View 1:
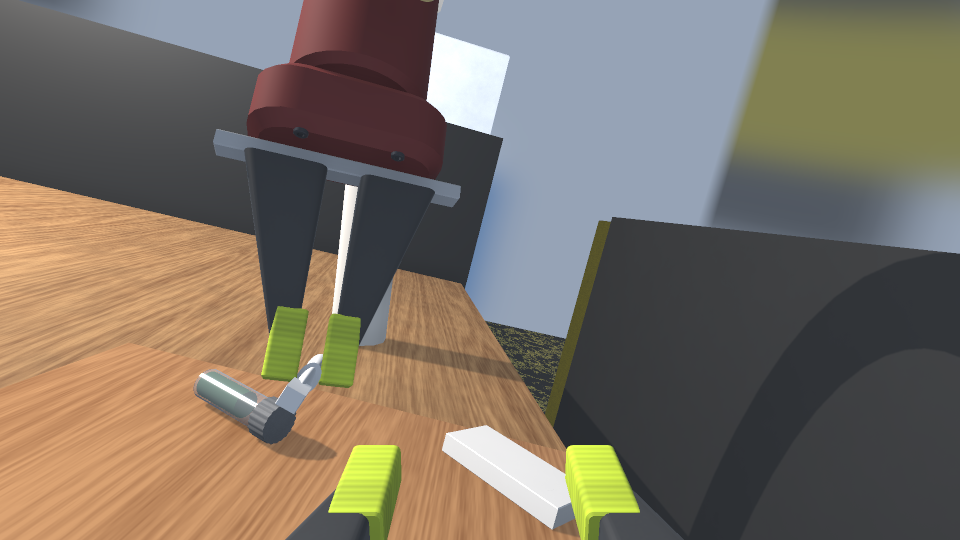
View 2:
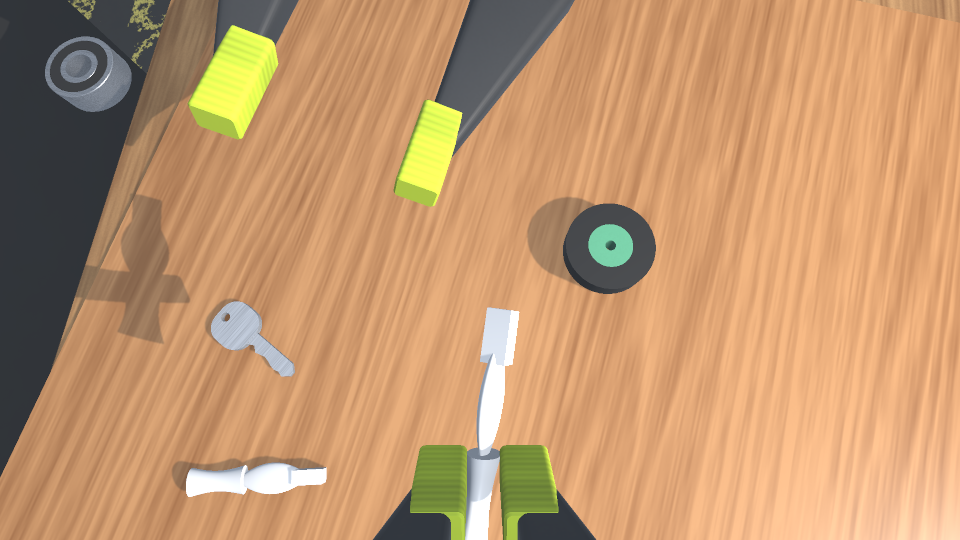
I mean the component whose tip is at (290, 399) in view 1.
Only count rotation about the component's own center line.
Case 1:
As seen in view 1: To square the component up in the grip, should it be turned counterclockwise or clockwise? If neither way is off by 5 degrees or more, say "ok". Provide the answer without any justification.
Counterclockwise
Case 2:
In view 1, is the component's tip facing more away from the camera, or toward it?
Toward
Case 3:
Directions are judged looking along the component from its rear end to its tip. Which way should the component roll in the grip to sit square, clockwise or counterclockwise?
Clockwise
